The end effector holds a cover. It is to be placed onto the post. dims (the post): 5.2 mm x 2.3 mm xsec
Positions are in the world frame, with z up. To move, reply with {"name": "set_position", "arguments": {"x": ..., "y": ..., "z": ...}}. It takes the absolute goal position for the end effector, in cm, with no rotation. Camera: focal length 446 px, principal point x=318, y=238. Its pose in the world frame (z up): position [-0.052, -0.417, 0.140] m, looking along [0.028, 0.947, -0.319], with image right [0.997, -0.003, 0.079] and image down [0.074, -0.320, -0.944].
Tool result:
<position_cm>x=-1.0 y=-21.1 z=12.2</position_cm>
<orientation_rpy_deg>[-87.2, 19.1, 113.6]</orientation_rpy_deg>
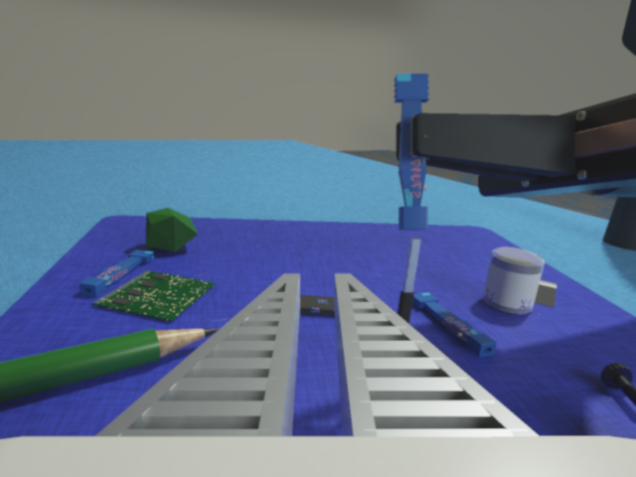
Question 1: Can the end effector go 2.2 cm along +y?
{"name": "set_position", "arguments": {"x": -1.0, "y": -18.9, "z": 12.2}}
